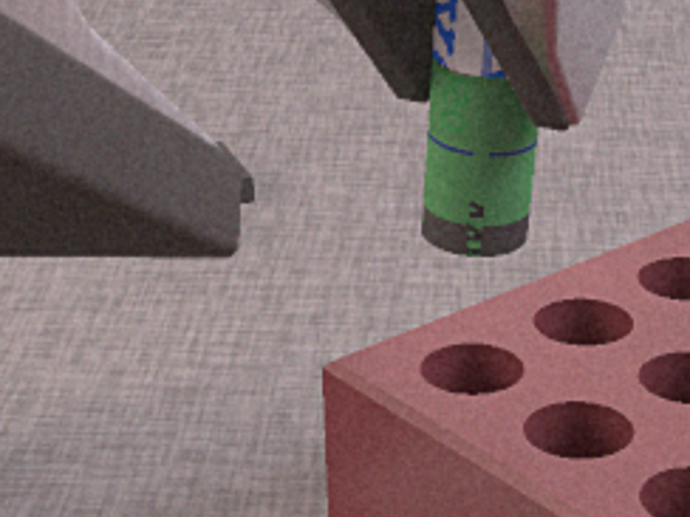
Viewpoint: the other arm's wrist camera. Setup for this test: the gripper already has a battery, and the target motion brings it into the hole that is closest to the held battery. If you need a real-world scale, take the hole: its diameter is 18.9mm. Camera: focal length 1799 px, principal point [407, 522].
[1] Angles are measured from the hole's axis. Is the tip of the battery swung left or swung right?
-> It's swung left.
